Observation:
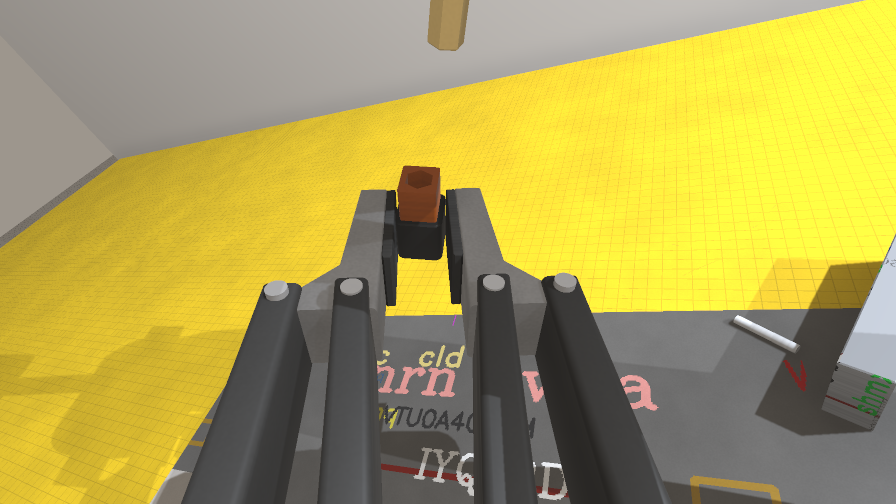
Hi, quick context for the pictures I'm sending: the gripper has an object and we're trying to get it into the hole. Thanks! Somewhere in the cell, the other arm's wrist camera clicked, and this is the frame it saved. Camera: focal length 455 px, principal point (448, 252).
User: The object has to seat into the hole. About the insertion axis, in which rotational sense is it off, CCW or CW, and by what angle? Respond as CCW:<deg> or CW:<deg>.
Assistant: CW:16

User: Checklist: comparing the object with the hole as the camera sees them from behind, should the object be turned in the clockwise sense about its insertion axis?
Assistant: No

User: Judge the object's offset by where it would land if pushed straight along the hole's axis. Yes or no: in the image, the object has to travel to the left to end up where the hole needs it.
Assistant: Yes

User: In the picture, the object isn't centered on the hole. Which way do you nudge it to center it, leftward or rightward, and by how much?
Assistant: Leftward, 7 mm

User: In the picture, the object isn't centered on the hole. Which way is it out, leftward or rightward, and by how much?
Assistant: Rightward, 7 mm

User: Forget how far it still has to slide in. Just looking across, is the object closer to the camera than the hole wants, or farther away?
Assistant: closer

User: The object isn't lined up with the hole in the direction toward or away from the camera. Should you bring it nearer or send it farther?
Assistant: Farther

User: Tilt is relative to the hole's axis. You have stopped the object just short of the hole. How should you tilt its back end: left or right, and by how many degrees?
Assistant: Left, 6°

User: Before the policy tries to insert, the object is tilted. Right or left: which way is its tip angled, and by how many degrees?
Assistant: Left, 6 degrees

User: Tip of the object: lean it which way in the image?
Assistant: Right
